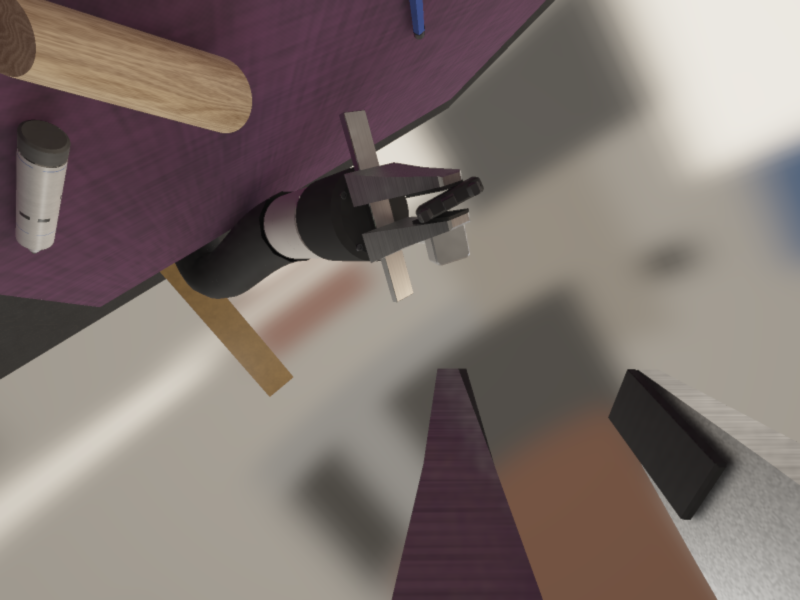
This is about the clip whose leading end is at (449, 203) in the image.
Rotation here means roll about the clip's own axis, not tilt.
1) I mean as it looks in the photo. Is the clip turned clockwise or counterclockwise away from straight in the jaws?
counterclockwise
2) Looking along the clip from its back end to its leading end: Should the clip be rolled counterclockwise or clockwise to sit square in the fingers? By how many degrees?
13.7° counterclockwise
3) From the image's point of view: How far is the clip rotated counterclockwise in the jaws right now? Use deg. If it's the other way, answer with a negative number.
13.7
